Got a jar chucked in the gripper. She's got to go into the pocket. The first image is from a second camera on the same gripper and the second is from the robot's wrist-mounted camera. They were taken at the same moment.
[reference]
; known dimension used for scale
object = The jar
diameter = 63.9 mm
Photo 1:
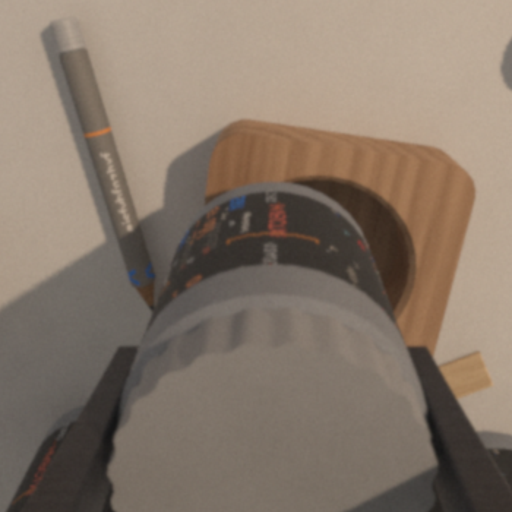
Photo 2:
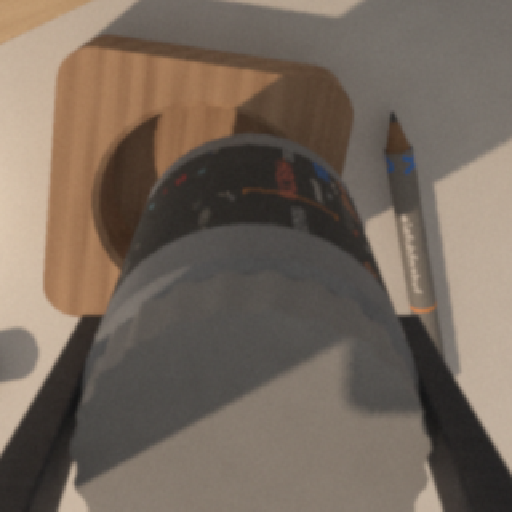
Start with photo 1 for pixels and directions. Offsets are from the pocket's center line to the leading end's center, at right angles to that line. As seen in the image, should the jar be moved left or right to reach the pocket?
Right
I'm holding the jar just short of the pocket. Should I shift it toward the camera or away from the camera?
I should shift it away from the camera.
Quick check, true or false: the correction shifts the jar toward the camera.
False
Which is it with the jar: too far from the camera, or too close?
Too close to the camera, 5 mm.
